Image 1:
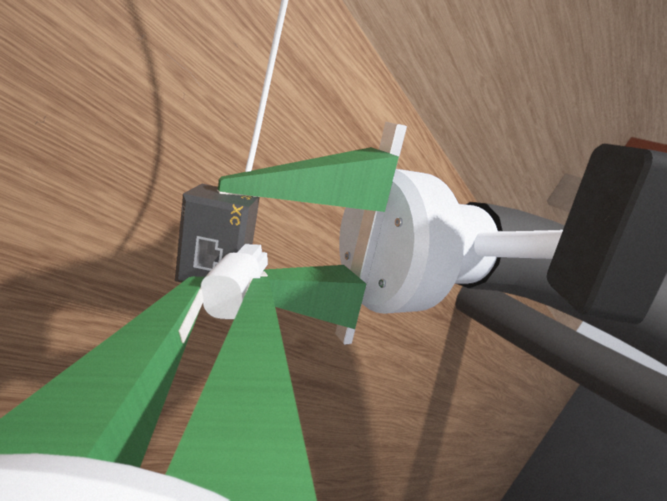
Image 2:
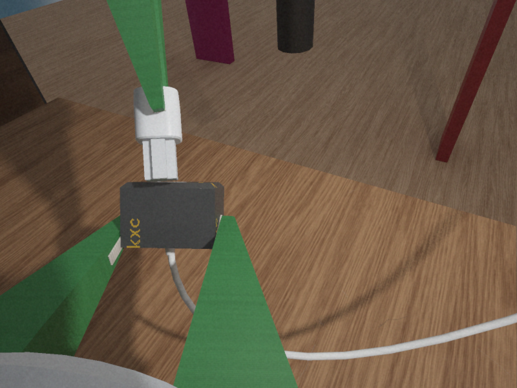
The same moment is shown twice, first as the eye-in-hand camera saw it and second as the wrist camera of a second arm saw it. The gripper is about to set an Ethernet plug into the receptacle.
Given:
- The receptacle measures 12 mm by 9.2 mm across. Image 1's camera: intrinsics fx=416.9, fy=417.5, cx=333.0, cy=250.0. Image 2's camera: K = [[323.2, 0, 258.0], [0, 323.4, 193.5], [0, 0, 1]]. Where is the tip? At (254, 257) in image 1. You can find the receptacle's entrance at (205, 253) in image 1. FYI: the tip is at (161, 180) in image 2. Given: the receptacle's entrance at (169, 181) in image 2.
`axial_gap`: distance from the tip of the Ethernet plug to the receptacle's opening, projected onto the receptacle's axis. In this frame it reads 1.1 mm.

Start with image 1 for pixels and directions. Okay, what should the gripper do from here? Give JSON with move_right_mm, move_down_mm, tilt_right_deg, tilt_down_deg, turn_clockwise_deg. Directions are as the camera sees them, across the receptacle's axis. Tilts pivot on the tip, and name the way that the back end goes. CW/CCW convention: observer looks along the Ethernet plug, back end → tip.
{"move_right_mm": -20.2, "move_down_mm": -1.1, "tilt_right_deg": 7, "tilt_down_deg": -4, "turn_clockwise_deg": 12}
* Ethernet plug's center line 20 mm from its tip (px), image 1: (237, 278)
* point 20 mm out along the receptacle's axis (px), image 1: (189, 271)
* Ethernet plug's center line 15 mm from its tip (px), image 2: (159, 141)
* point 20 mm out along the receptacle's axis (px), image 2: (169, 136)
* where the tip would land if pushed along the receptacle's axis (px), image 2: (162, 183)
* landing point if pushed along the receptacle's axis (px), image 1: (254, 256)

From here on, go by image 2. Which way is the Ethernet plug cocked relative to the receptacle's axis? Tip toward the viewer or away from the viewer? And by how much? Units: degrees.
8° toward

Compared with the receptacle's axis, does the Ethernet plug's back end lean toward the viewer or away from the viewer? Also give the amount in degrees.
8° away
